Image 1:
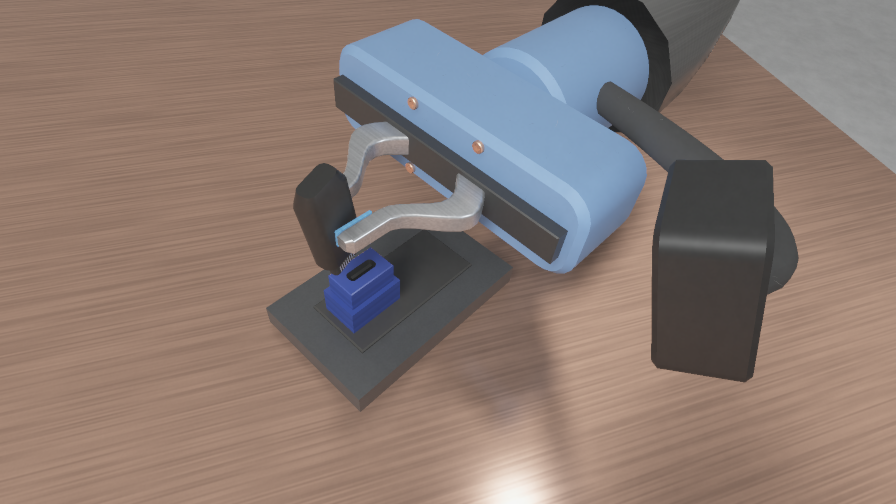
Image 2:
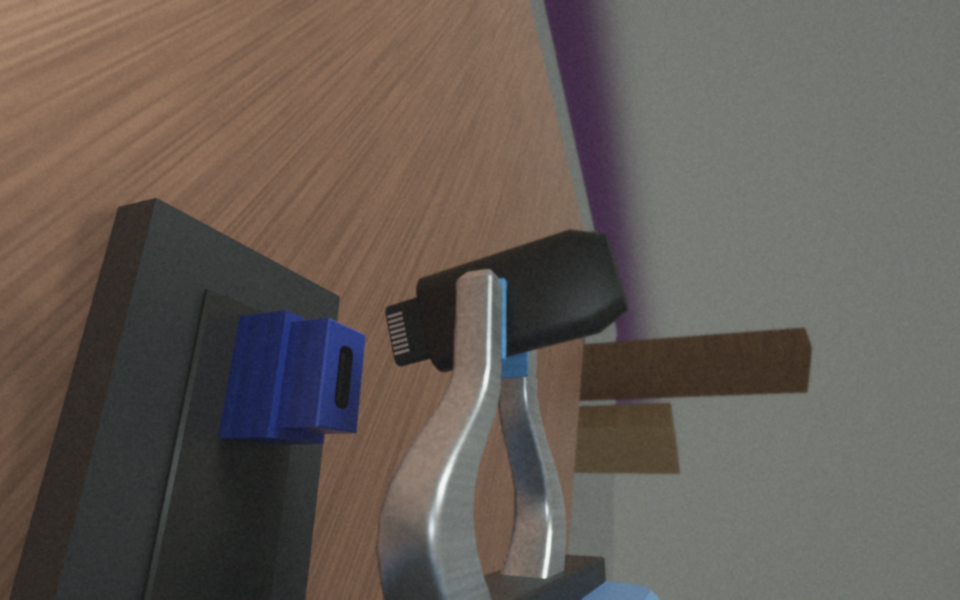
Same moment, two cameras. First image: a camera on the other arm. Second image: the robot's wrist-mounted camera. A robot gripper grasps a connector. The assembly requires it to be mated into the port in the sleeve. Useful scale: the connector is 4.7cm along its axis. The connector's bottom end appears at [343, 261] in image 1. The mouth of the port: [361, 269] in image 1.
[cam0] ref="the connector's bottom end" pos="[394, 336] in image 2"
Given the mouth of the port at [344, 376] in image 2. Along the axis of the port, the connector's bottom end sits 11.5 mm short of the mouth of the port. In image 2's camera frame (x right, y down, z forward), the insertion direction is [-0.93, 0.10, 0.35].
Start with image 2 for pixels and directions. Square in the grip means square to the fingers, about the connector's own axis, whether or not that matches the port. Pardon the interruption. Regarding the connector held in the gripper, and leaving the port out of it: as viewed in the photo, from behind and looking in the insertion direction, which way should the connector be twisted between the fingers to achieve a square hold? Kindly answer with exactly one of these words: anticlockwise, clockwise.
clockwise
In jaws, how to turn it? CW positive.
+14°
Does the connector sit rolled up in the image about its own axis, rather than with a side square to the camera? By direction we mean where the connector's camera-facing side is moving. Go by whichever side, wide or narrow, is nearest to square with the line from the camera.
Yes
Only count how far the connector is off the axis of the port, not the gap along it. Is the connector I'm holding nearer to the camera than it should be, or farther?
It's farther than it should be.
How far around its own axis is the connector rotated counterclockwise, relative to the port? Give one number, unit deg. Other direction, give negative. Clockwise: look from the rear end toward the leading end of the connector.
13
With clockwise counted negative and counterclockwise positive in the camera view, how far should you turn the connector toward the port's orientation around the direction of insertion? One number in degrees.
-13°
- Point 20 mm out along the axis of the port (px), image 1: [358, 236]
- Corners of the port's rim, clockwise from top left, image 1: [344, 275], [369, 257], [377, 264], [352, 282]
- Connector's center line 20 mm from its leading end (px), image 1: [333, 231]
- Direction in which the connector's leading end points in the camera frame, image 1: [-0.01, 0.53, 0.85]
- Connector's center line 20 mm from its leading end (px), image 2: [480, 311]
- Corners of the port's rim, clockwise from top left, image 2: [340, 343], [353, 348], [347, 410], [333, 406]
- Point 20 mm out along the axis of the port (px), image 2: [428, 371]
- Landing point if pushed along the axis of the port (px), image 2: [348, 340]
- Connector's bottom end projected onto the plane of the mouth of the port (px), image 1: [345, 280]
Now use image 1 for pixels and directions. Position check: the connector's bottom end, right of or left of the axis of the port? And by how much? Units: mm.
Left, 7 mm
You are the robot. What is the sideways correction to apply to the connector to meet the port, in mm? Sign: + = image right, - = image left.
+7 mm
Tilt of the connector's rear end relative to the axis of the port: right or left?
Left
